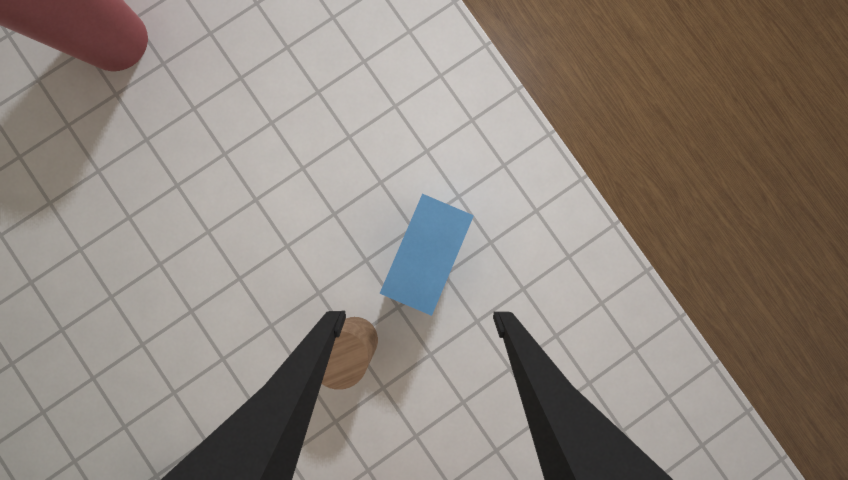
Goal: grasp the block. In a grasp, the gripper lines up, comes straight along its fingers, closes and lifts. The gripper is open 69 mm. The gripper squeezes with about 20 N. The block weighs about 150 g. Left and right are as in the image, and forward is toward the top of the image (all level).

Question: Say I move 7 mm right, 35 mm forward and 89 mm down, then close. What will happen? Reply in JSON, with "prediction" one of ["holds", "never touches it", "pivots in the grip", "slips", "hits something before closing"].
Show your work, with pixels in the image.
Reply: Open fingertips: (382, 244) and (475, 244)
Their height above the table: 36 mm
Way in: clear.
The fingers overlap it by 28 mm from their tips.
Width at the pads: 45 mm
Once gripped, the pads press on it about 15° from head-on.
Weight: about 150 g
Center of mass: (426, 254)
The pads can hold that.
Answer: {"prediction": "holds"}
